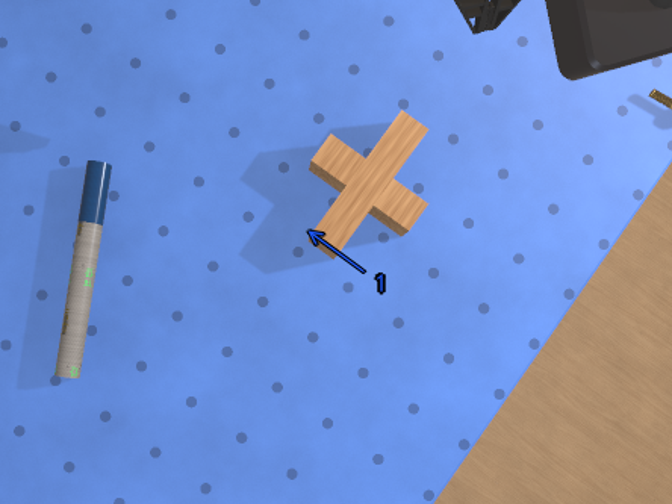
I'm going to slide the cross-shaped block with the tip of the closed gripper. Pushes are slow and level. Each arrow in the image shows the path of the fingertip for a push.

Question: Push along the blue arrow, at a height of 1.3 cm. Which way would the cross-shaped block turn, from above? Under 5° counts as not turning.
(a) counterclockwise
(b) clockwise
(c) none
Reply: b

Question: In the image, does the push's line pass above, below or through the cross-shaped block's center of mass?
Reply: Below it

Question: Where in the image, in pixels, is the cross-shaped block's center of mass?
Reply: (366, 186)

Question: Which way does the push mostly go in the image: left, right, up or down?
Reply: left

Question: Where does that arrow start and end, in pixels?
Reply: From (363, 271) to (309, 232)
